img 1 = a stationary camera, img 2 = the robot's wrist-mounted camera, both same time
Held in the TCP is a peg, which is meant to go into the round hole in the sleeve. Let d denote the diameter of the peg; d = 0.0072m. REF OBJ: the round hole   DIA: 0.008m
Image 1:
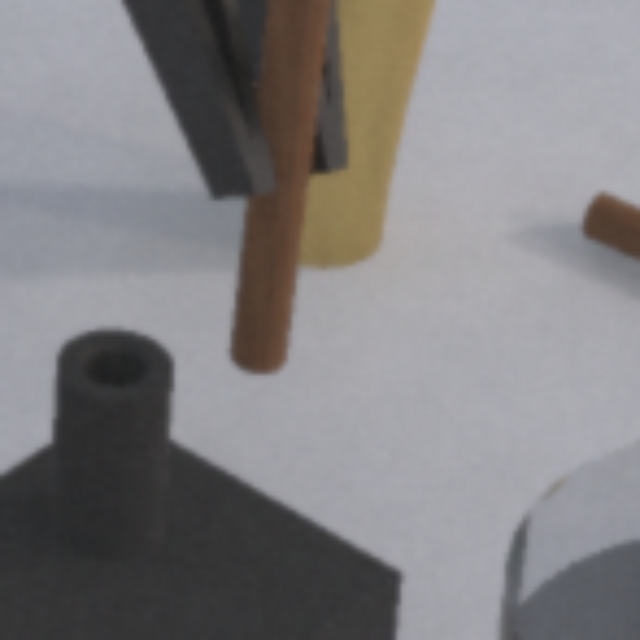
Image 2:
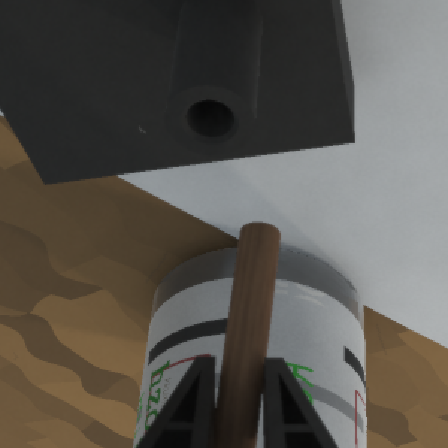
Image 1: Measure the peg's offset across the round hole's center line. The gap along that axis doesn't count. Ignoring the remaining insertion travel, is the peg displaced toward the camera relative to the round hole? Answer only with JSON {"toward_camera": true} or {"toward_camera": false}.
{"toward_camera": true}
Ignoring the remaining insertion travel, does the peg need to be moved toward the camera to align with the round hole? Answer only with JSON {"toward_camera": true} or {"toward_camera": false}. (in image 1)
{"toward_camera": false}
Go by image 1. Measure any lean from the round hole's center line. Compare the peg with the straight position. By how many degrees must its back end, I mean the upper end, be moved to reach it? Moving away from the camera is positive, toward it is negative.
+7°
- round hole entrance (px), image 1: [115, 363]
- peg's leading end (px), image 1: [258, 354]
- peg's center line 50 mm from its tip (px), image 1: [294, 44]
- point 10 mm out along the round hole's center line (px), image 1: [119, 299]
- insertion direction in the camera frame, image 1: [-0.01, 0.89, 0.46]
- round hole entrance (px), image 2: [209, 122]
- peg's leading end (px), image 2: [260, 233]
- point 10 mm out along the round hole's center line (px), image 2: [205, 166]
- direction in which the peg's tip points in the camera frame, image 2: [0.12, -0.90, 0.41]
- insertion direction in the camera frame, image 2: [0.06, -0.85, 0.52]
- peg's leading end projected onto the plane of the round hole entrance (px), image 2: [262, 196]
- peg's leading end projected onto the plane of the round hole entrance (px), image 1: [253, 411]
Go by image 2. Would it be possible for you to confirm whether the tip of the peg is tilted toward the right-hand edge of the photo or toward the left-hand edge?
It is tilted toward the right-hand edge.
